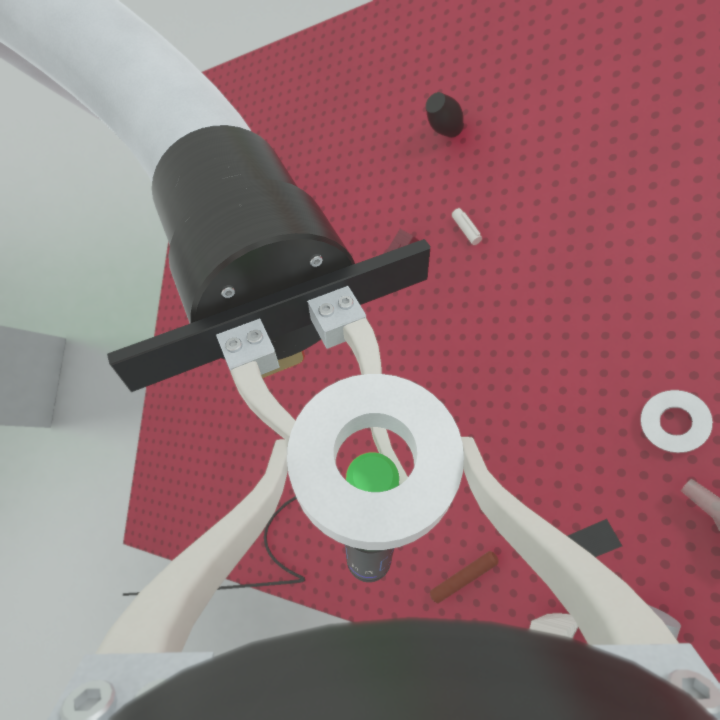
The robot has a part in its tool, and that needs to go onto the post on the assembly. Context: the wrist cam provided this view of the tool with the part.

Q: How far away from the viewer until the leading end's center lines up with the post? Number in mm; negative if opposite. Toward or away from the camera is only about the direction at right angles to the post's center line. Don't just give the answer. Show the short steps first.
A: Leading end at x=374, y=463, post at x=372, y=475
Gap along the axis ≈ 15.5 mm
Pushed straight on, it lands at x=373, y=482
Its miss has a component of 6.5 px toward the viewer
Scale that way ≈ 3.39 px/mm
Offset = 6.5 / 3.39 = 1.9 mm
Answer: 1.9
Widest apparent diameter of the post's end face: 40 px
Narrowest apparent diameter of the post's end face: 38 px
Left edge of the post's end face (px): x=353, y=474
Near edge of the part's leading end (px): x=370, y=550
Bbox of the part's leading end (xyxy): [291, 390, 457, 550]
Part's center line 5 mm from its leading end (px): x=375, y=457
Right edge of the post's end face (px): x=392, y=476
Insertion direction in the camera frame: [0.00, 0.51, 0.86]
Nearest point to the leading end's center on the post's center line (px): x=373, y=456
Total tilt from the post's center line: 0°
